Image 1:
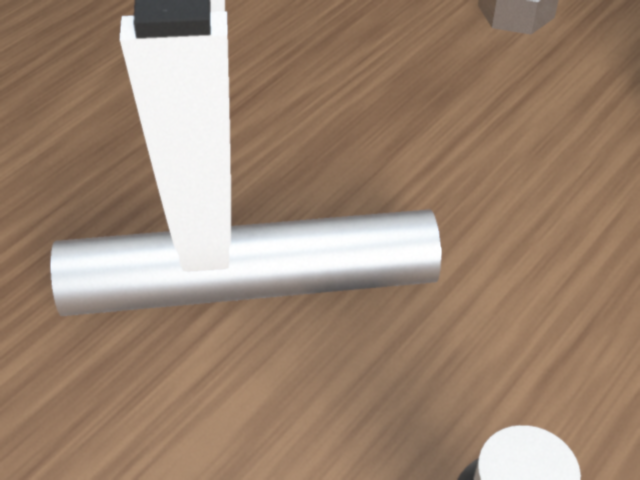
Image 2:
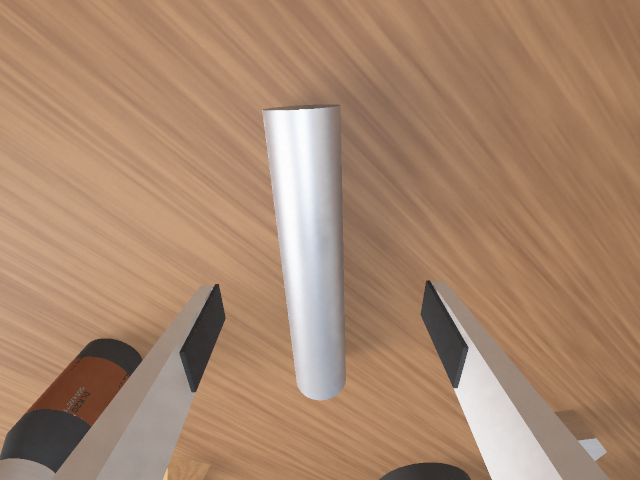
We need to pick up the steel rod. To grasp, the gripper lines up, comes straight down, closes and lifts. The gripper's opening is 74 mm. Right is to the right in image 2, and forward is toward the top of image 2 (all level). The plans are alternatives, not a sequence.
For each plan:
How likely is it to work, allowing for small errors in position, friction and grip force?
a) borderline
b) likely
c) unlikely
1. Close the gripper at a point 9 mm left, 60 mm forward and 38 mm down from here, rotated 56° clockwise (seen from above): c
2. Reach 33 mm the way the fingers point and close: c
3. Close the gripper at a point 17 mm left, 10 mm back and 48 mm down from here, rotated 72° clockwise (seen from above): c
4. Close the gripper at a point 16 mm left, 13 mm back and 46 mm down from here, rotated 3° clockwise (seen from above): b
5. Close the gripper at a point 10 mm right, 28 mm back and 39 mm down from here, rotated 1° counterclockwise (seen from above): a
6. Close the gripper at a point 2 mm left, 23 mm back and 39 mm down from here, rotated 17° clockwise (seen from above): c
